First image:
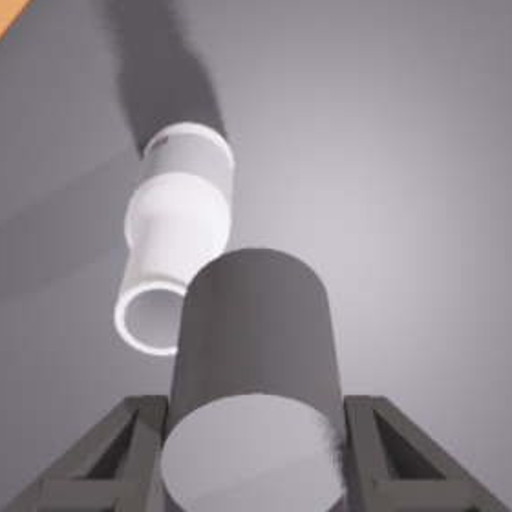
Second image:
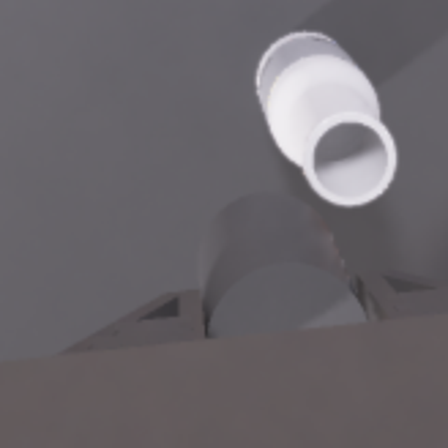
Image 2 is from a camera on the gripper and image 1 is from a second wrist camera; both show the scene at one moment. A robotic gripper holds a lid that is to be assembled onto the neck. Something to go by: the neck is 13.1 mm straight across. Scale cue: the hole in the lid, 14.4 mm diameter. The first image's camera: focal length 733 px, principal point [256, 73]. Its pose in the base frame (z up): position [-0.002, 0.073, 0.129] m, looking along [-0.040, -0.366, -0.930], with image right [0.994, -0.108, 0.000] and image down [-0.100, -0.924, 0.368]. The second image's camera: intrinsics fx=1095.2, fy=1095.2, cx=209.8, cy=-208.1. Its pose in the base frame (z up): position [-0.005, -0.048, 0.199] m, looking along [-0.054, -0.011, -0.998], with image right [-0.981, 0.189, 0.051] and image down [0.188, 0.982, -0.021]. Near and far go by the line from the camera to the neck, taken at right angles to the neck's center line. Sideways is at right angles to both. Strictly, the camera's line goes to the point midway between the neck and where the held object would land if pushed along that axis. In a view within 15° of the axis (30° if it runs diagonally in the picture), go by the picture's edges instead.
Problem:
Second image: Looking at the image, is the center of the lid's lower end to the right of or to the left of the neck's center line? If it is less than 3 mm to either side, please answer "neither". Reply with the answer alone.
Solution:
Left

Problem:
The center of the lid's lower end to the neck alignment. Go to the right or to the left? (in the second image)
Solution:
Right

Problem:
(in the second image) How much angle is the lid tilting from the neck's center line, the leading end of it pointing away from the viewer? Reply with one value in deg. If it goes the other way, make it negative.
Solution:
0

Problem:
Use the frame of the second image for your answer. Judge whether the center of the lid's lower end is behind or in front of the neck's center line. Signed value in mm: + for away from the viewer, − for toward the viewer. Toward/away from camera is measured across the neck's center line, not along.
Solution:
+5.0

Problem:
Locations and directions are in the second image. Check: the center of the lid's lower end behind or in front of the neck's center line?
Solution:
Behind

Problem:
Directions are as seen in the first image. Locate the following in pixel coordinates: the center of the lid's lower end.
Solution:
[256, 307]

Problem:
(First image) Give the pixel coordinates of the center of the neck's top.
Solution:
[160, 319]

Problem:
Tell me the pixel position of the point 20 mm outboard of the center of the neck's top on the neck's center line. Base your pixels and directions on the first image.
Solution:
[139, 437]

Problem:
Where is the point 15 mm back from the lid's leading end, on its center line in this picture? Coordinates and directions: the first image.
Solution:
[256, 401]

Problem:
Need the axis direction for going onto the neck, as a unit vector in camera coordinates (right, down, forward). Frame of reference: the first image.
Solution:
[0.00, -0.37, 0.93]

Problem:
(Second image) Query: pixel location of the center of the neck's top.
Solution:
[350, 159]

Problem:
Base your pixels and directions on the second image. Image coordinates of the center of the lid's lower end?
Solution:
[266, 261]

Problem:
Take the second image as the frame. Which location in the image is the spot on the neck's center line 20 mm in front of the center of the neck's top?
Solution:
[379, 211]

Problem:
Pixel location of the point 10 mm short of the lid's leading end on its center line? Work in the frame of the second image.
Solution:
[275, 294]

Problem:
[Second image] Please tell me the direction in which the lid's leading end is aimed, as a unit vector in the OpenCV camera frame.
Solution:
[-0.05, 0.02, 1.00]

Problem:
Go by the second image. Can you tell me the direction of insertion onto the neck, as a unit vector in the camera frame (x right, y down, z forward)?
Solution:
[-0.05, 0.02, 1.00]

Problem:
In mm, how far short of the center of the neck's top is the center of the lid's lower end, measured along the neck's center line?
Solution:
8.8 mm

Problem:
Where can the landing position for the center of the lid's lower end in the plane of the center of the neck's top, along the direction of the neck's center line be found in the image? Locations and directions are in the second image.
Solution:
[260, 235]

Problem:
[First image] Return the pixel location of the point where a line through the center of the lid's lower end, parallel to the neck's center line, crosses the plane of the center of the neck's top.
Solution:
[256, 264]
